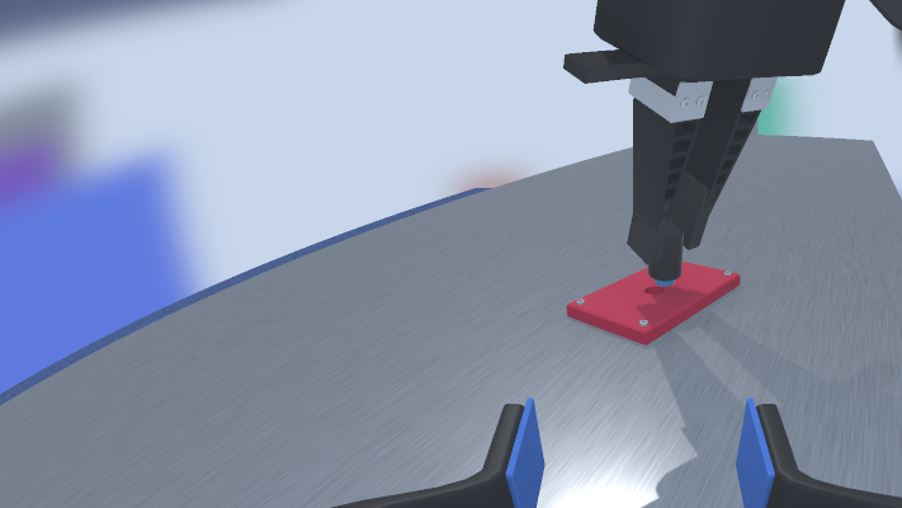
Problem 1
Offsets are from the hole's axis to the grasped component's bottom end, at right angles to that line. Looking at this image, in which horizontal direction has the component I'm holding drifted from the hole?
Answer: To the right.

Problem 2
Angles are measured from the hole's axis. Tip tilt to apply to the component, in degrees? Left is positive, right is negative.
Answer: -3°

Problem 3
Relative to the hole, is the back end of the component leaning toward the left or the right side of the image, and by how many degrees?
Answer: Toward the right side, 3 degrees

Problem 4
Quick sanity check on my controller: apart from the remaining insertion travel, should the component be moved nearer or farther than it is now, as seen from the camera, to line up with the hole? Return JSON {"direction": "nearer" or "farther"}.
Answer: {"direction": "nearer"}

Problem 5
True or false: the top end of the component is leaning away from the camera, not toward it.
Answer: False

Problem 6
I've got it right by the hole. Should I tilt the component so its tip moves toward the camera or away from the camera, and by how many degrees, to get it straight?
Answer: Tip toward the camera, 10°

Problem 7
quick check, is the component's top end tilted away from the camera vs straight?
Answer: no
